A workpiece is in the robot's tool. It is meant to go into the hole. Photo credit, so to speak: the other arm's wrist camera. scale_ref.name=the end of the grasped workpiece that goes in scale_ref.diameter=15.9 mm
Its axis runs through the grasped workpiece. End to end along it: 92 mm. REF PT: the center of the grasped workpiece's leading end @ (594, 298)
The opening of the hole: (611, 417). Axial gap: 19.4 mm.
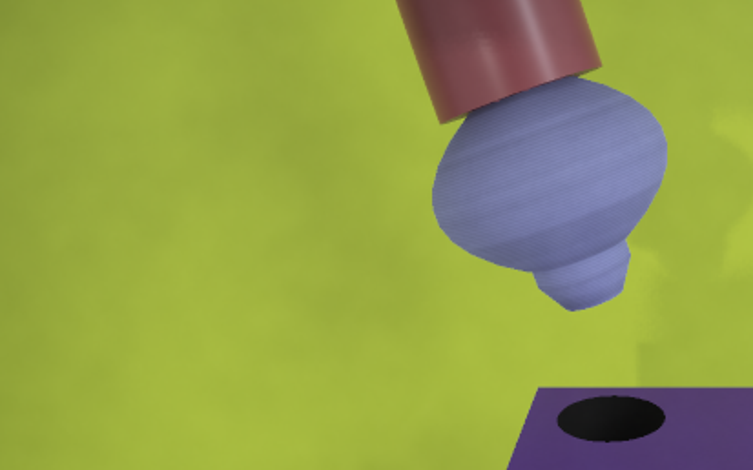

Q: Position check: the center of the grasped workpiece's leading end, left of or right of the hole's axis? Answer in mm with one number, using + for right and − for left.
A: -2.1
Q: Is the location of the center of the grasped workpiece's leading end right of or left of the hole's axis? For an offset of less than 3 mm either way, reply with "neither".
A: neither
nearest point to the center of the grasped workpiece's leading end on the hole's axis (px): (607, 305)
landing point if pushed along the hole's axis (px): (598, 407)
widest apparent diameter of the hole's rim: 108 px
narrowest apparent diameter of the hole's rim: 46 px
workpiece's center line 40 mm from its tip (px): (510, 64)
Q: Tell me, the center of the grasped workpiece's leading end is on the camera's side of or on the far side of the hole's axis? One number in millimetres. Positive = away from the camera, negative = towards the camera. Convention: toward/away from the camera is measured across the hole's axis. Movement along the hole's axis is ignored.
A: 4.4
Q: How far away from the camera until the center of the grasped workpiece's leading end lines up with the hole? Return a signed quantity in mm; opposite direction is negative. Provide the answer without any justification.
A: -4.4
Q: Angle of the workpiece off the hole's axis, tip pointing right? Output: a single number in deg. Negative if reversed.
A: 18
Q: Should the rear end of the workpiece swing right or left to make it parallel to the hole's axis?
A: right
